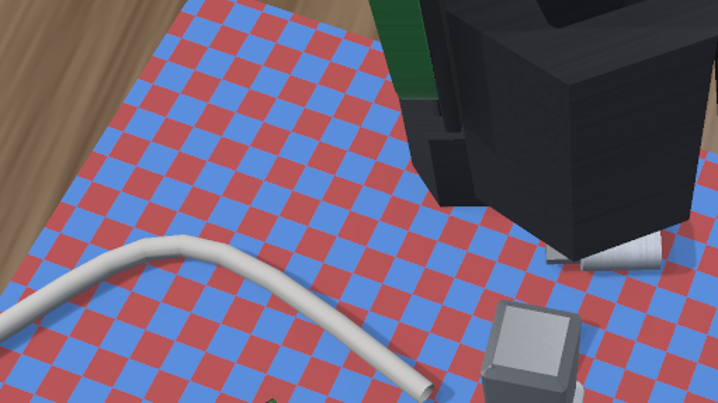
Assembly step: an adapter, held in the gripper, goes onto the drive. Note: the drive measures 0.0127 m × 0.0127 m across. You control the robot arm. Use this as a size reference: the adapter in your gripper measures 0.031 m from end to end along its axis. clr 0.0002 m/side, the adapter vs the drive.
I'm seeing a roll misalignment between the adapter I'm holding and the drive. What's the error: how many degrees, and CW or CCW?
34° CCW
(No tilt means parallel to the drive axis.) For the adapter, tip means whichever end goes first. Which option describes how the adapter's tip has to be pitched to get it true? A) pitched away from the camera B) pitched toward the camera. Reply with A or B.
A
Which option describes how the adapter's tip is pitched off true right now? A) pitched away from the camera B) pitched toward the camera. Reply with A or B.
B
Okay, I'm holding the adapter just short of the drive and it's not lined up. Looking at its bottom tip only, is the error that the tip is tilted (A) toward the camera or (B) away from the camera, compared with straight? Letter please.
A
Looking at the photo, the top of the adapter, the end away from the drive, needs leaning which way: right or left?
right
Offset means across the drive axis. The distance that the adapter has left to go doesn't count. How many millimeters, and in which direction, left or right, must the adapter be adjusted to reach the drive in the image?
7.0 mm, left
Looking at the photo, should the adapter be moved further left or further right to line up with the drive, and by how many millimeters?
Further left, 7.0 mm
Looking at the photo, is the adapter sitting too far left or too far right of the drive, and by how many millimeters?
Too far right, 7.0 mm
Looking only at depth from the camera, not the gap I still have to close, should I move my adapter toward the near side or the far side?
Toward the near side.
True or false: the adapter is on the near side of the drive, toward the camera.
False
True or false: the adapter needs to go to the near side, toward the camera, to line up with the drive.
True
